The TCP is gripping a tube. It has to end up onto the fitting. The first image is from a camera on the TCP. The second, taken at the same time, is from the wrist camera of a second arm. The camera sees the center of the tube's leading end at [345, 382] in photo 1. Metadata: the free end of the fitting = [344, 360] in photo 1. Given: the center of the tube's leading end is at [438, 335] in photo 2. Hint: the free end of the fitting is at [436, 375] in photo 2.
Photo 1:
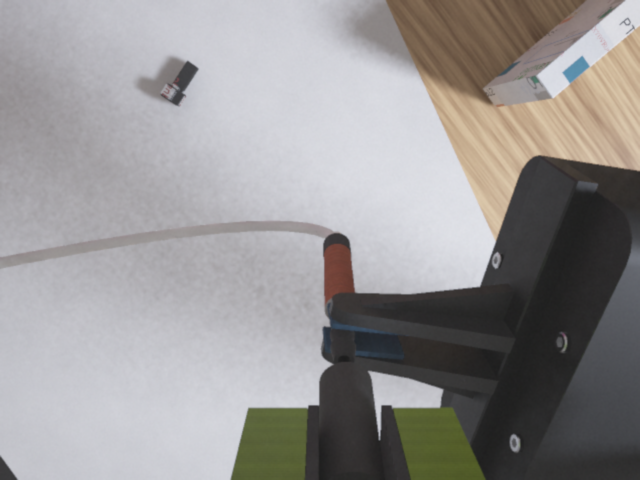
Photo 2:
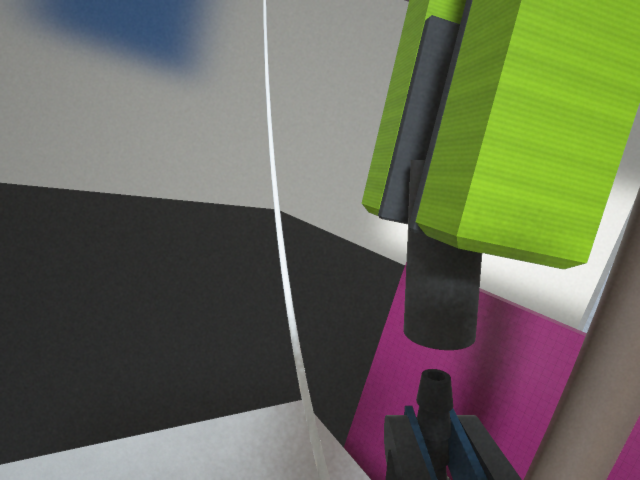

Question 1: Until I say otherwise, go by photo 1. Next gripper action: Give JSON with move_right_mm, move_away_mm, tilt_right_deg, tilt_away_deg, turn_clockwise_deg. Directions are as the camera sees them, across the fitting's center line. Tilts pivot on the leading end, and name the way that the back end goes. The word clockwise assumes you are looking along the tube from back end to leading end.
{"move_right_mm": 0.0, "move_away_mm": 0.0, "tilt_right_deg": 0, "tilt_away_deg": 0, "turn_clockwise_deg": 0}
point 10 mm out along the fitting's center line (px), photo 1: [345, 387]
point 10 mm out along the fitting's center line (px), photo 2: [439, 326]
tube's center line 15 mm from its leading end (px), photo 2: [443, 256]
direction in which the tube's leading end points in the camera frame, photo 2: [0.00, 0.98, 0.19]
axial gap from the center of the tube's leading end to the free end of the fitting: 8.3 mm
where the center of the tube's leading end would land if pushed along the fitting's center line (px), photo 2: [436, 375]
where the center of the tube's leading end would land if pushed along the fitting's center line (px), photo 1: [344, 360]
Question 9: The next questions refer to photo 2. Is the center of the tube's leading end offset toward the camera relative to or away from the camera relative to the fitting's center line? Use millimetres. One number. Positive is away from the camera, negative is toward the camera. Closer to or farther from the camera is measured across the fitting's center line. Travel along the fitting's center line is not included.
0.0
